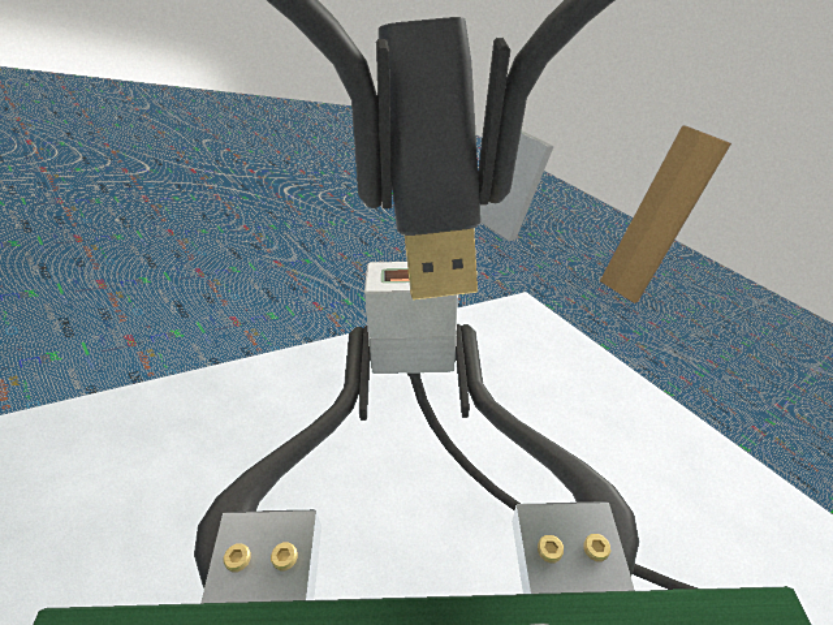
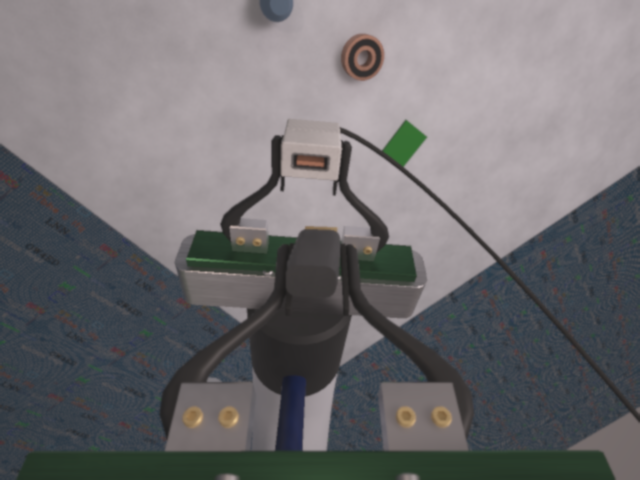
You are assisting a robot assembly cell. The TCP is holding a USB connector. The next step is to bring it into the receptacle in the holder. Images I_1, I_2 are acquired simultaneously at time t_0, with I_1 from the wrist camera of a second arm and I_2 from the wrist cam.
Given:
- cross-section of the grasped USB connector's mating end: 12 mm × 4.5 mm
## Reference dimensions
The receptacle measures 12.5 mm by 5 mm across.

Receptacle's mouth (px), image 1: (410, 275)
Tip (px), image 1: (443, 293)
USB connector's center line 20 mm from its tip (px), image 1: (434, 181)
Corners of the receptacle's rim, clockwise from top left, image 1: (384, 270), (437, 269), (438, 280), (383, 281)
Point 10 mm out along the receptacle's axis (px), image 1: (410, 236)
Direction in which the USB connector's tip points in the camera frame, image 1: [0.10, 0.94, 0.32]
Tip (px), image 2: (321, 232)
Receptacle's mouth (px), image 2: (310, 162)
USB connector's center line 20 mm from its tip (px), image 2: (317, 250)
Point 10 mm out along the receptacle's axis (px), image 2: (309, 174)
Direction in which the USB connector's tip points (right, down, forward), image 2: [0.07, -0.32, 0.95]
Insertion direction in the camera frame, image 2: [0.01, -0.59, 0.81]
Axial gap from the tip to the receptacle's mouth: 10.1 mm
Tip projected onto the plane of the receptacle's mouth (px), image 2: (321, 217)
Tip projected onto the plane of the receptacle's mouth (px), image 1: (442, 336)
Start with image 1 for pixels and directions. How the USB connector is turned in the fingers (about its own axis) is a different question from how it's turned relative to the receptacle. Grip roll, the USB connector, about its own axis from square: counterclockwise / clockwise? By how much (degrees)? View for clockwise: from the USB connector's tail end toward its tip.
1° clockwise
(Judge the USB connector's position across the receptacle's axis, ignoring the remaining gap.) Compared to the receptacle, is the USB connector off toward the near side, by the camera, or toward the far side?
Toward the near side, 22.6 mm.
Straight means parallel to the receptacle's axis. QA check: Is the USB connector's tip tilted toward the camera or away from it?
The tip is tilted 17° toward the camera.
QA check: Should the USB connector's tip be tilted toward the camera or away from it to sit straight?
The tip should be tilted 17° away from the camera.
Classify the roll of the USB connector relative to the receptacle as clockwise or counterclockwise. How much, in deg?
4° counterclockwise
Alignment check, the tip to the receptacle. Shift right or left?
Left
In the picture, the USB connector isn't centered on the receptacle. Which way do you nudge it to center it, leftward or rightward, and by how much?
Leftward, 6.7 mm
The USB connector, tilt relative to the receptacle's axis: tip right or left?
Right
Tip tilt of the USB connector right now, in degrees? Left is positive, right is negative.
-5°
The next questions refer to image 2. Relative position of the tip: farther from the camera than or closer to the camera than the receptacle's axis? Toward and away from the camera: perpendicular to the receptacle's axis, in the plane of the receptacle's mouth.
Farther
